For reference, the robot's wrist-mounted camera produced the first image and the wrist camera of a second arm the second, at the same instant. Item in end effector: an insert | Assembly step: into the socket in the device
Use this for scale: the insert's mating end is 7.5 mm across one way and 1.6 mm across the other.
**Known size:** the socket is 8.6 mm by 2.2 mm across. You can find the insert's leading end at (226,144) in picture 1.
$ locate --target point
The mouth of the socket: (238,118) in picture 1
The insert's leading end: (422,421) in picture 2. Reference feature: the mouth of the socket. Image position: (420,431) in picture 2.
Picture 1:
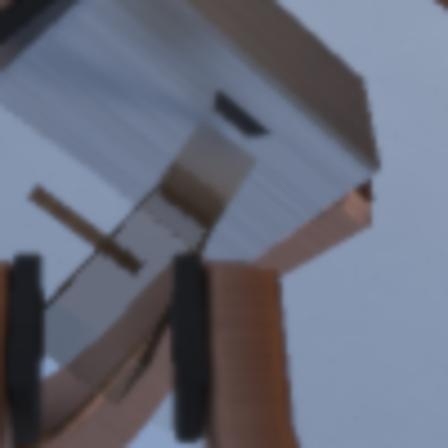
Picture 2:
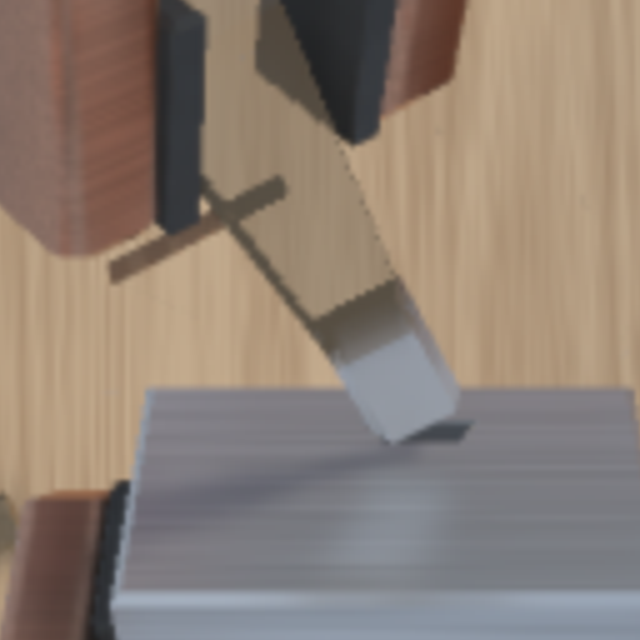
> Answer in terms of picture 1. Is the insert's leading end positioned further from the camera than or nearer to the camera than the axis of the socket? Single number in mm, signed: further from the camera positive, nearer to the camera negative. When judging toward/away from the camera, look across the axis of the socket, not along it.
1
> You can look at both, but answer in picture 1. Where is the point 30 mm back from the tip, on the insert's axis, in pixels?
(125,292)
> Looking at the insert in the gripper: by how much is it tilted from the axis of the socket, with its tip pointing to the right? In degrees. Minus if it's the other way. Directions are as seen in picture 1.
20
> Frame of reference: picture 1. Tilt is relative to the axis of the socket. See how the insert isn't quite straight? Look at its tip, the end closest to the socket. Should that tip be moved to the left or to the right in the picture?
Left
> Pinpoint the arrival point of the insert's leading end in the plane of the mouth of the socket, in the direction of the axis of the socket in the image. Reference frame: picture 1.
(225,128)
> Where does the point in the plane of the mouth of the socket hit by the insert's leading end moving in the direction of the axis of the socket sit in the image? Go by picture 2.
(421,447)
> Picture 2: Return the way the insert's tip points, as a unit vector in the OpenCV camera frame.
[0.35, 0.55, 0.76]
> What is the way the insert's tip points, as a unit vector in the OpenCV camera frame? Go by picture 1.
[0.37, -0.53, 0.76]
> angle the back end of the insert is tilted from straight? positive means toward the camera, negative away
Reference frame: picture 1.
+11°
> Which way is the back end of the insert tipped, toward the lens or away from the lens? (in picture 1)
Toward the lens
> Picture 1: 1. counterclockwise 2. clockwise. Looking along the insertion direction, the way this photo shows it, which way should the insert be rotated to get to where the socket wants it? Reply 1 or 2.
2
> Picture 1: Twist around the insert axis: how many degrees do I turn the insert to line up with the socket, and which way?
16°, clockwise
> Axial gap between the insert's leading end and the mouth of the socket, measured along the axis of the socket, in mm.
3 mm
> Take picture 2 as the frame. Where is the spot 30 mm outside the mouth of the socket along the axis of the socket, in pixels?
(427,93)
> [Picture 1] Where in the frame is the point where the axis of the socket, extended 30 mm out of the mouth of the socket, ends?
(252,310)
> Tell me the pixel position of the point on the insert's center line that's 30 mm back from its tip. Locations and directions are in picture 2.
(258,140)
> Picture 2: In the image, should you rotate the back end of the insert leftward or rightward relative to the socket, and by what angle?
Rightward, 20°
